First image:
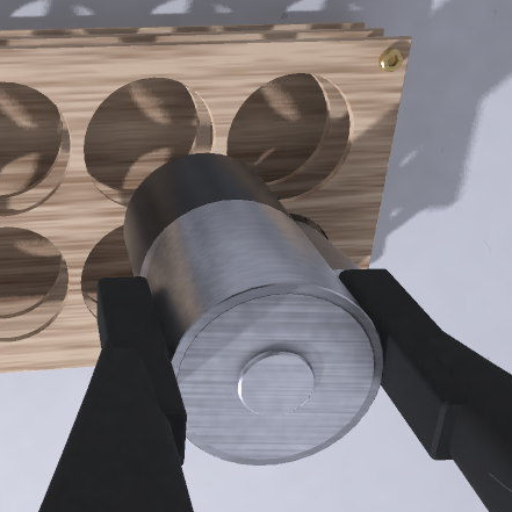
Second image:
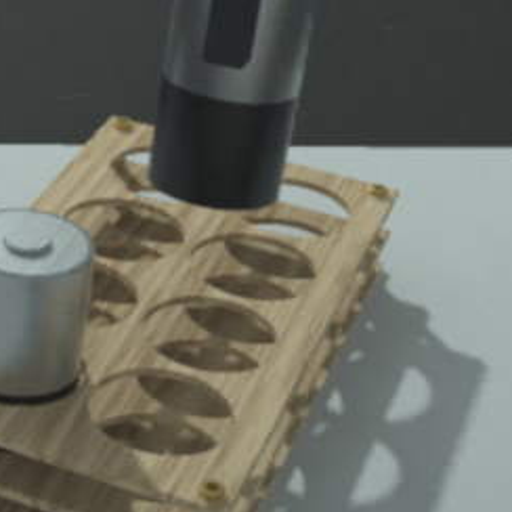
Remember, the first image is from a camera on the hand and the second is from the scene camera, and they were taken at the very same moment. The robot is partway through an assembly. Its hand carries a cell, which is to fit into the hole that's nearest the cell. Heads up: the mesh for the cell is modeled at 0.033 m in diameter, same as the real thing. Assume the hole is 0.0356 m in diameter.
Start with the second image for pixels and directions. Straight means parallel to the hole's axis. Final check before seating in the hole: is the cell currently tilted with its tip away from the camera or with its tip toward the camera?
It is tilted with its tip 7° toward the camera.
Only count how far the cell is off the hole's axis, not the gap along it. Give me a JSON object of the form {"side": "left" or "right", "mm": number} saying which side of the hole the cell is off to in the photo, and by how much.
{"side": "left", "mm": 5.4}
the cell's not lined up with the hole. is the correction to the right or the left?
to the right
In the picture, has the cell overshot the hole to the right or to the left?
It has overshot to the left.
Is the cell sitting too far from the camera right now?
Yes
